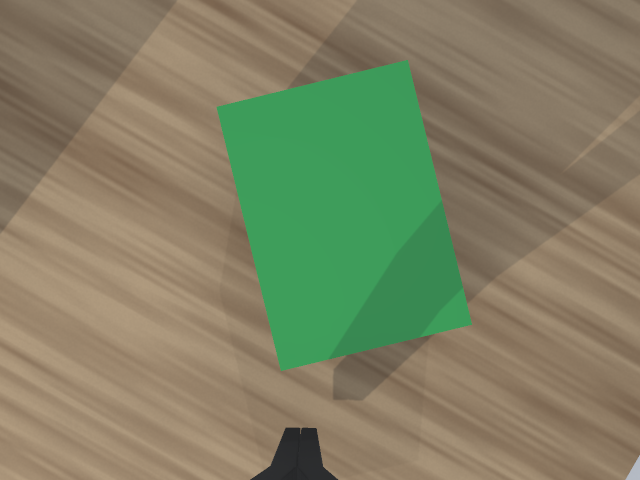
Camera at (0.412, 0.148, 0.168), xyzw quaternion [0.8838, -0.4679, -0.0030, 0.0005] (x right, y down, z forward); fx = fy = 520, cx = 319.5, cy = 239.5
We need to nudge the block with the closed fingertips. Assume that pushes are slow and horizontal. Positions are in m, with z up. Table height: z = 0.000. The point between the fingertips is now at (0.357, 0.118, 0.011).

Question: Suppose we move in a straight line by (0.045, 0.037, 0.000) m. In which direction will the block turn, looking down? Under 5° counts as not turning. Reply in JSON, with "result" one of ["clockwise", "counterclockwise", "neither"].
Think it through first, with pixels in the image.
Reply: The push goes from (300, 443) to (283, 252).
In the image, it goes mostly up.
The center of mass is at (340, 219).
The push's line passes left of the center of mass.
Pushing up, left of the center of mass, turns it clockwise.
Answer: {"result": "clockwise"}
